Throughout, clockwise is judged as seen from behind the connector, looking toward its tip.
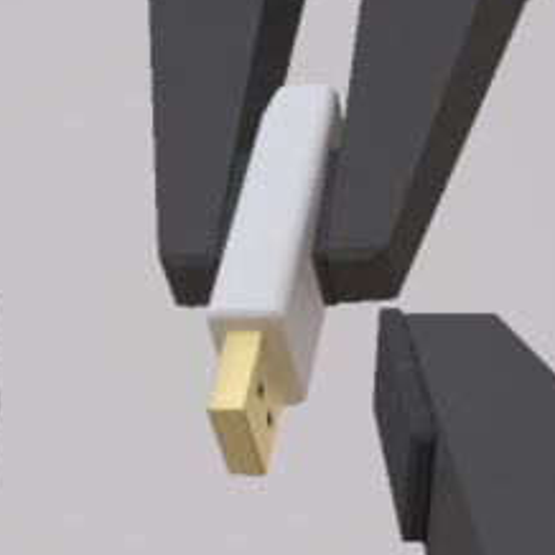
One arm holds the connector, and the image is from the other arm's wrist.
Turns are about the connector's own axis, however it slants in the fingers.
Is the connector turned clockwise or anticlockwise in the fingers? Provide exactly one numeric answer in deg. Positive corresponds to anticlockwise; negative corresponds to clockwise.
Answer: 0
